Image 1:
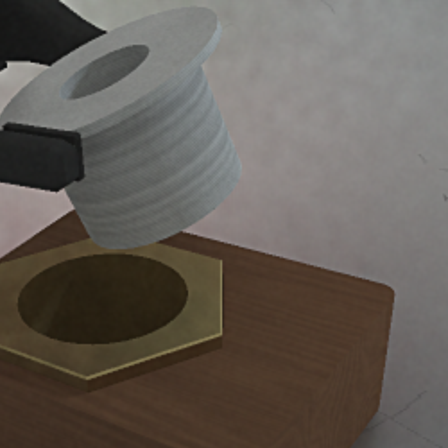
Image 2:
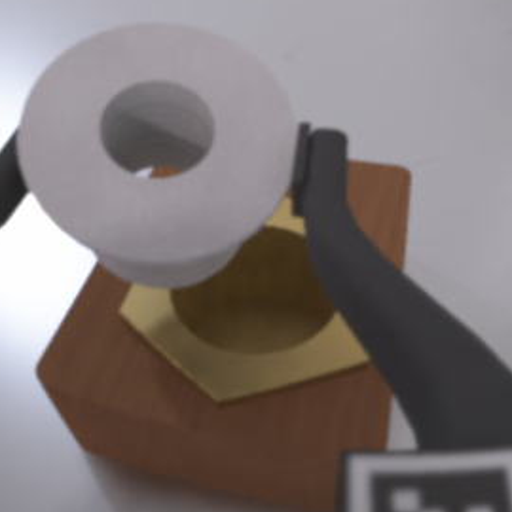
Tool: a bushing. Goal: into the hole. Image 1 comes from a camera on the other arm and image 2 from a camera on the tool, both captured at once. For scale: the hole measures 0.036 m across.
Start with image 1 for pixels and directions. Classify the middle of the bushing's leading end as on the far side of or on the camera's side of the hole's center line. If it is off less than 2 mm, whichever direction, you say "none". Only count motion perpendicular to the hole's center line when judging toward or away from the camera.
far side

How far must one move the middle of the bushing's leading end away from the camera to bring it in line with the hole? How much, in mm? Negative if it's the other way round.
-14

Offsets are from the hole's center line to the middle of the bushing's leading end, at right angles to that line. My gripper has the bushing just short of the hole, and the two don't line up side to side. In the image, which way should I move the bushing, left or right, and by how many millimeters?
Left, 14 mm

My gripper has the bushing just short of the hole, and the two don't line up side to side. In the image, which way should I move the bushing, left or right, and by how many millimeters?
Left, 14 mm

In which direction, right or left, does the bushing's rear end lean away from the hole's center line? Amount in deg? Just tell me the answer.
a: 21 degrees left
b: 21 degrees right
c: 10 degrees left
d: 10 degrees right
a

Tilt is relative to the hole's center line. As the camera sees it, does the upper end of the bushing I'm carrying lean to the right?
No

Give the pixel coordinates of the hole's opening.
[102, 295]

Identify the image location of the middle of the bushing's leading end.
[163, 197]

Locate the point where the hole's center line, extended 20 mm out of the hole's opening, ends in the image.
[94, 208]

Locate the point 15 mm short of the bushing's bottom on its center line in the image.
[133, 135]

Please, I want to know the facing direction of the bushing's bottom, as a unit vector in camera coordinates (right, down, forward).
[0.42, 0.70, 0.58]

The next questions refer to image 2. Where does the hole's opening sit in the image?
[255, 283]

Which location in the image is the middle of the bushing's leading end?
[162, 207]

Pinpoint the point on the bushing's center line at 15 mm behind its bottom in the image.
[159, 170]

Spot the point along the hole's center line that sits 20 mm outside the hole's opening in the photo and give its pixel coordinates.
[249, 215]

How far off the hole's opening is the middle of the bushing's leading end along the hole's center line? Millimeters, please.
14 mm

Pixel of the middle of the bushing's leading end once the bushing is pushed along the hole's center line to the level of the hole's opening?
[171, 255]

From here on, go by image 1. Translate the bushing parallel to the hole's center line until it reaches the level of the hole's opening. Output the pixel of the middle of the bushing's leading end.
[166, 258]

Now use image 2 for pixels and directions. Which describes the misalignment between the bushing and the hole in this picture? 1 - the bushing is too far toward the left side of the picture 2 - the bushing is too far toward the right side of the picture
1

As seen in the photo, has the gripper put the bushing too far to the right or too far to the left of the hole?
It has put it too far to the left.

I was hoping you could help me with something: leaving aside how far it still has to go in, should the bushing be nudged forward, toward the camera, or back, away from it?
forward

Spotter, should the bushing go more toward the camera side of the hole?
Yes
